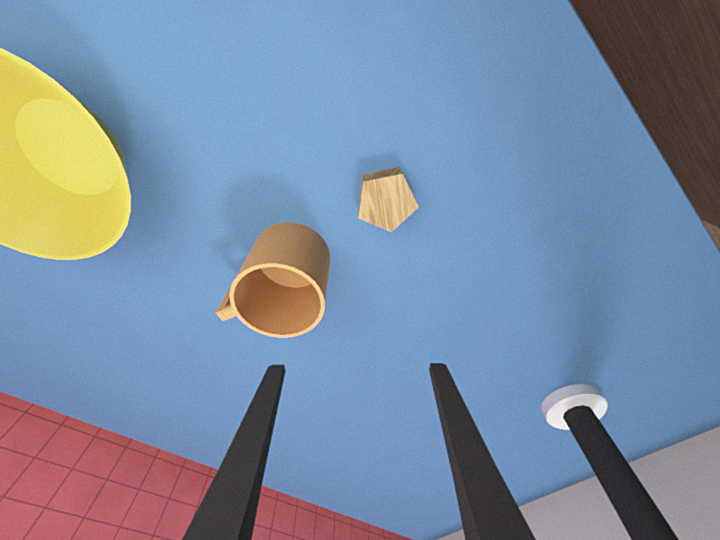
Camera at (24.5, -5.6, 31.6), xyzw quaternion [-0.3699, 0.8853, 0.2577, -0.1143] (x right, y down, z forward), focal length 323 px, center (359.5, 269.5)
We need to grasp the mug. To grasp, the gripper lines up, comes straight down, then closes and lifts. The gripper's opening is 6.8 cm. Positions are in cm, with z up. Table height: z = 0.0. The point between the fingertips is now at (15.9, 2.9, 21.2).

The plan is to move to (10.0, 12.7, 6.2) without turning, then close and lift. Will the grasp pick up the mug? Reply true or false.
false

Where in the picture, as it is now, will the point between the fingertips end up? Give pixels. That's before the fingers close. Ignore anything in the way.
(329, 325)

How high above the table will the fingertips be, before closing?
6.2 cm
